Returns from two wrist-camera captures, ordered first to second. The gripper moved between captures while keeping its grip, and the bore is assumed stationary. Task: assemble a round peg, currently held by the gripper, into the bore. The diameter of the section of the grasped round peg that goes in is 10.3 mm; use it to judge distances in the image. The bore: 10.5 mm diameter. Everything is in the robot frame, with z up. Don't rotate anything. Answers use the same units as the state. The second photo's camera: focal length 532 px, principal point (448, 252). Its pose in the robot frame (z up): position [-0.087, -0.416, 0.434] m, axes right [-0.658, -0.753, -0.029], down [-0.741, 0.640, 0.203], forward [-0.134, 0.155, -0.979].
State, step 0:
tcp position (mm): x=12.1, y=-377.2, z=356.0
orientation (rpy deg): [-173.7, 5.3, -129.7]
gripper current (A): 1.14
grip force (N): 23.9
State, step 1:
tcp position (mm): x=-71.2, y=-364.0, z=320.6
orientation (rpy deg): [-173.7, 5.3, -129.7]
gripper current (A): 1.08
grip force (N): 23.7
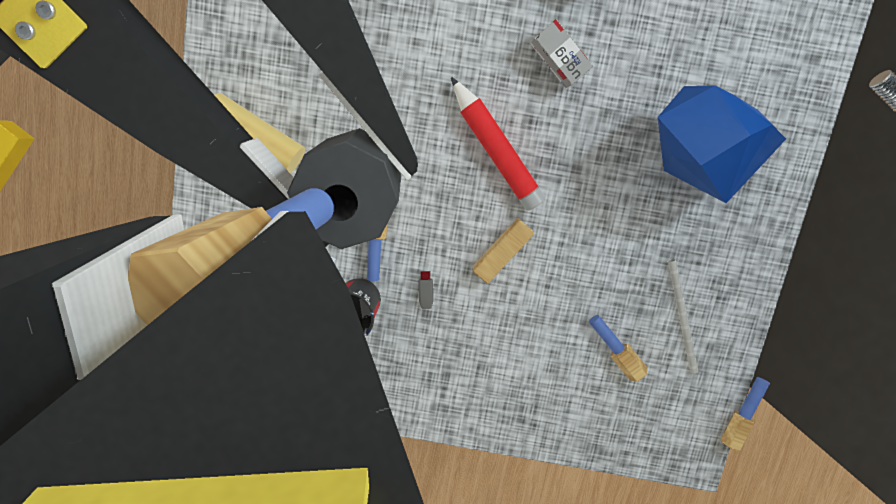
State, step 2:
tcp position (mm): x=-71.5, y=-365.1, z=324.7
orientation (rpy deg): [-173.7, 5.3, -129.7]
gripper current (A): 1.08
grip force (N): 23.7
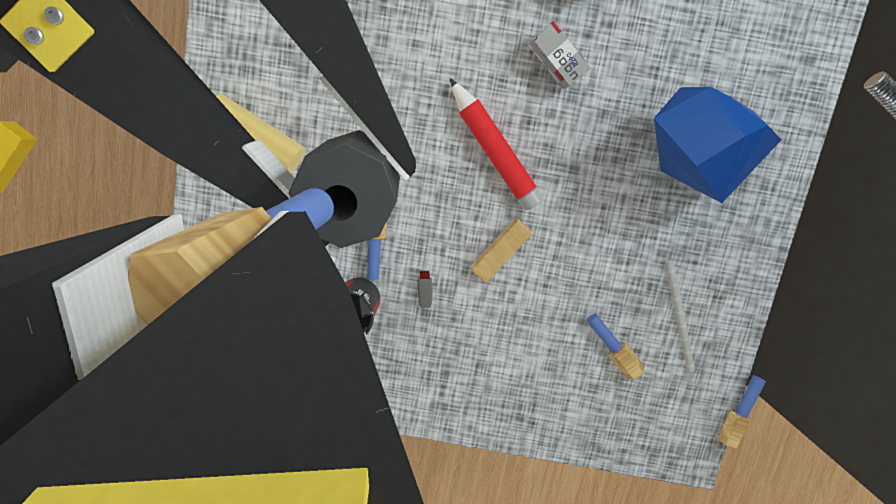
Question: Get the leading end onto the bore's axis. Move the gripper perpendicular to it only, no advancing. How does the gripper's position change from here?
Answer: x=-3.9, y=-4.1, z=-0.6
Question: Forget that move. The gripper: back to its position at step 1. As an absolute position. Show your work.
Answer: Now at x=-71.5, y=-365.1, z=324.7
Move by x=0.3, y=1.1, z=-4.1
x: -71.5 + 0.3 = -71.2
y: -365.1 + 1.1 = -364.0
z: 324.7 - 4.1 = 320.6
Answer: x=-71.2, y=-364.0, z=320.6
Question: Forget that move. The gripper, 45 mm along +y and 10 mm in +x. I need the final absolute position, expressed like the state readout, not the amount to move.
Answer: x=-61.5, y=-320.1, z=324.7
